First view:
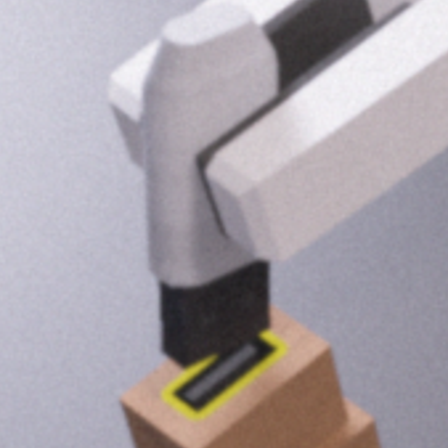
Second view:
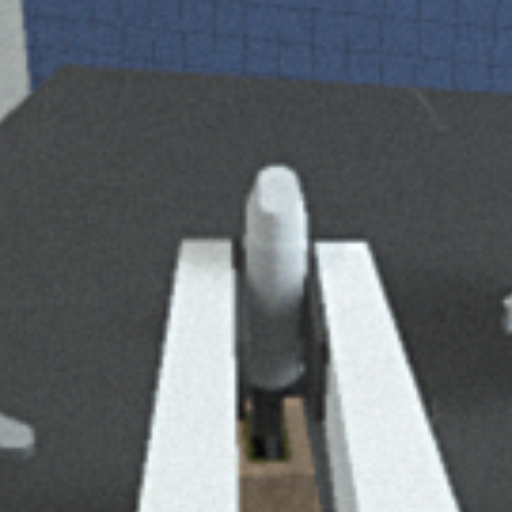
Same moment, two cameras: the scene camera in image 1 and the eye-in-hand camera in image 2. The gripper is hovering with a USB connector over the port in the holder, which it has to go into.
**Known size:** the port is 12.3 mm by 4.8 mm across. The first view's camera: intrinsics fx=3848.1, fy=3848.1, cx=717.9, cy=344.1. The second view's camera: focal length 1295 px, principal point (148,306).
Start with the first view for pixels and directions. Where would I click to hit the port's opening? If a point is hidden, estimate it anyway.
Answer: (224,371)

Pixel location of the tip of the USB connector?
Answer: (216,341)

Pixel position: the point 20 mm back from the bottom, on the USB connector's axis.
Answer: (212,193)

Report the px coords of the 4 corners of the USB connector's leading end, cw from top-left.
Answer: (159,353), (247,311), (272,330), (184,373)

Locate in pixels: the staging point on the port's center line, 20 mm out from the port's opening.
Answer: (189,248)

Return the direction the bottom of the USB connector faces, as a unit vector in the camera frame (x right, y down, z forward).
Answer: [-0.06, 0.79, 0.61]

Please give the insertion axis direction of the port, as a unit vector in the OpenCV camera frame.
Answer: [0.09, 0.66, 0.74]

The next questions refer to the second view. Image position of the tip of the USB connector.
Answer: (265,408)

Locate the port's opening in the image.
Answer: (265,435)

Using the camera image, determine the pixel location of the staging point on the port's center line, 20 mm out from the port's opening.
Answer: (265,322)

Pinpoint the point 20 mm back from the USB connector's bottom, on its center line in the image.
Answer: (271,312)

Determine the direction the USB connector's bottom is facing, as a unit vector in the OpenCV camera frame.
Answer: [0.02, 0.73, 0.68]

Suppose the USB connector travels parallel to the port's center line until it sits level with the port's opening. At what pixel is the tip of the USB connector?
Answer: (265,435)

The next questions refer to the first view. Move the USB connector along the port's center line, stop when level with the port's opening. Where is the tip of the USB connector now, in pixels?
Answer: (224,371)

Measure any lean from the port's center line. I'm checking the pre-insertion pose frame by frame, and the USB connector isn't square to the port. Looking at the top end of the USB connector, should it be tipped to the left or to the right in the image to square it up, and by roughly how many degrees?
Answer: To the left, about 11.2°

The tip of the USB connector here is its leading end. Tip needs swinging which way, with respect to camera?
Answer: Away from the camera.

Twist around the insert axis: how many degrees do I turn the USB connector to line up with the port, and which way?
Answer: 3.3°, counterclockwise

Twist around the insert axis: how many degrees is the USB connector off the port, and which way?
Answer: 3.3°, clockwise

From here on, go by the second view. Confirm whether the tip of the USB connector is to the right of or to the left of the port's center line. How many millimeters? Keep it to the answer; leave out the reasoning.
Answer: 0.0 mm
